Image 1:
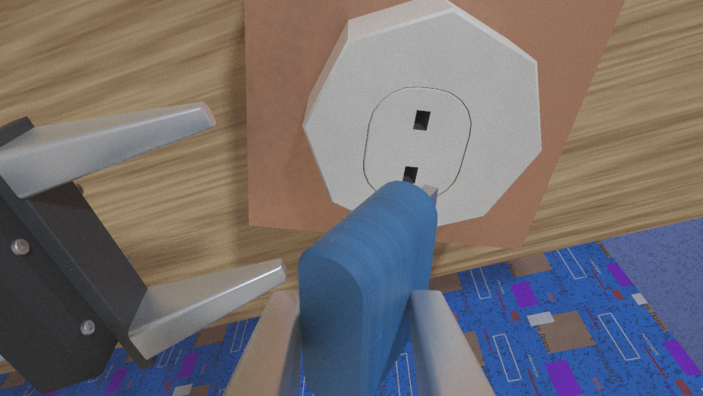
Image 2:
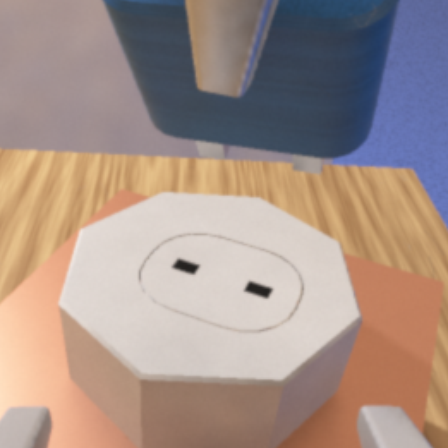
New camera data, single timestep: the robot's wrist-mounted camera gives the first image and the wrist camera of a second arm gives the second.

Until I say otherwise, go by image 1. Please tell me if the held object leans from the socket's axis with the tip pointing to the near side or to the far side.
Far side

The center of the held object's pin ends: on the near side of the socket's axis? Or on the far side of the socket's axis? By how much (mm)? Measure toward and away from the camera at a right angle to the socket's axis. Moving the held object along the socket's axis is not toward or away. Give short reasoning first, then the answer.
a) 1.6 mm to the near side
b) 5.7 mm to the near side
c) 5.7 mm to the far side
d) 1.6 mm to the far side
Image 1: tip at (426, 228), socket at (415, 148)
Image 2: tip at (260, 158), socket at (221, 277)
Let g be the gap along the axis, d the offset away from image 1's camera, and s the offset to the right in image 1
s ≈ -3.0 mm
In image 1 it looks 23.1 mm out along the axis: 0.46 g + 0.89 d + 0.02 s = 23.1
In image 2 it looks 28.4 mm out along the axis: 0.76 g + 0.07 d + 0.64 s = 28.4
Solving: g = 39.4 mm, d = 5.7 mm
=> c

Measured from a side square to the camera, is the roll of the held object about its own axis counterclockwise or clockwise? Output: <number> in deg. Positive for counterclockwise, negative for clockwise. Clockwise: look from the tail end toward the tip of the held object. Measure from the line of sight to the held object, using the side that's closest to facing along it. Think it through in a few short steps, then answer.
Across its tip, its midline runs from (420, 226) to (433, 230)
Square to the camera, that would run from (421, 223) to (432, 232)
So it's rolled about 27° counterclockwise
=> 27

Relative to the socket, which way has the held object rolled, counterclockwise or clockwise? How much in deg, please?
6° counterclockwise
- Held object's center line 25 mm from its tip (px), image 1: (387, 274)
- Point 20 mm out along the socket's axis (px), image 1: (423, 176)
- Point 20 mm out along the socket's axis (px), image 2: (228, 219)
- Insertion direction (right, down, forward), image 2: [-0.06, 0.75, 0.66]
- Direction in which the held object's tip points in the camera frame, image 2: [0.16, 0.32, 0.93]
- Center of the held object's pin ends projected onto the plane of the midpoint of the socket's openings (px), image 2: (242, 285)
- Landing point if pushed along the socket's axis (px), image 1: (411, 164)

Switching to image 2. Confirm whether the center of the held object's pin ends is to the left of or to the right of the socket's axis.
Right

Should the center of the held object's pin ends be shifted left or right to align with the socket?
Left
